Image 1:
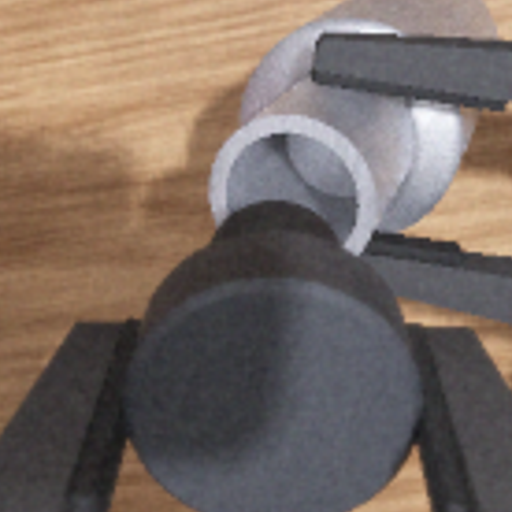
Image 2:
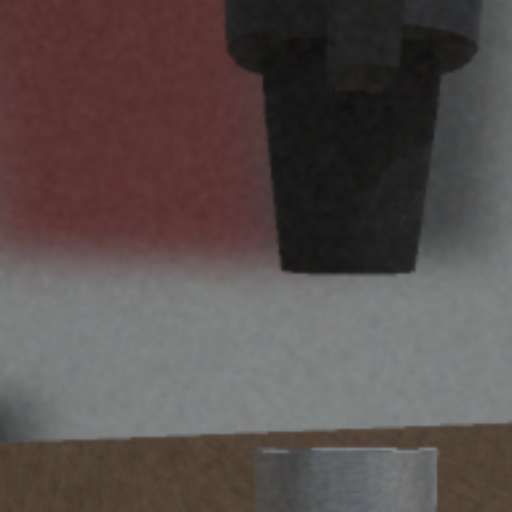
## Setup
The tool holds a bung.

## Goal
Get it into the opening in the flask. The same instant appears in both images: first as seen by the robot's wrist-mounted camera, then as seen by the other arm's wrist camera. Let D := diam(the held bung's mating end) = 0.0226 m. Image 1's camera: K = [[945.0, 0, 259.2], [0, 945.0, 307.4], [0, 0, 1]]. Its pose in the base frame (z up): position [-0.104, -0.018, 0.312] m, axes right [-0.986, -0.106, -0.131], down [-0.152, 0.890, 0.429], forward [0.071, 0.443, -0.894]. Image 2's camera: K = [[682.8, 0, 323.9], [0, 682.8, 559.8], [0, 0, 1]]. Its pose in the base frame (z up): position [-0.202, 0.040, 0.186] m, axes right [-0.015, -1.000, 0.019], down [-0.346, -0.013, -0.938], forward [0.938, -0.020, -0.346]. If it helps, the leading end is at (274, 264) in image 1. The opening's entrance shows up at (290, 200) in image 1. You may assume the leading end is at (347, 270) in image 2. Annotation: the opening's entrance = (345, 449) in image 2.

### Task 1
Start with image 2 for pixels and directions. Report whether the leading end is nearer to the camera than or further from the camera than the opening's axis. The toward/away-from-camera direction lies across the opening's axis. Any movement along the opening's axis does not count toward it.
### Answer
nearer
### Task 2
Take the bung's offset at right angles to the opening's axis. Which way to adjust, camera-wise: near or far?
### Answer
Far.
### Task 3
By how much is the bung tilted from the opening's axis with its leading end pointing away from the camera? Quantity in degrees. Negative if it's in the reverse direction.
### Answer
16
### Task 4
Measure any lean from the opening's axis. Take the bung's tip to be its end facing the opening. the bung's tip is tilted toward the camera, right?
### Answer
no
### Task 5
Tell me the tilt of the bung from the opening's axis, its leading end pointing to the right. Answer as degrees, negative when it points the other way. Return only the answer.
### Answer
-1
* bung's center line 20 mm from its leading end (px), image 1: (273, 333)
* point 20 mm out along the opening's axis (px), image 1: (253, 243)
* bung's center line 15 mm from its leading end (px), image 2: (350, 148)
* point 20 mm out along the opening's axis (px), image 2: (345, 316)
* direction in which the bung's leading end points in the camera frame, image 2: [0.00, 0.89, 0.45]
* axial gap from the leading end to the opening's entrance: 25.6 mm
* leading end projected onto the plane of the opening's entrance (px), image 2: (347, 450)
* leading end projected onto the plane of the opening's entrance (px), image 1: (319, 206)
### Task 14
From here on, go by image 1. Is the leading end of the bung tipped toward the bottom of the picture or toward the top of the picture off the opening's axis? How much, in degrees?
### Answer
up, 2°
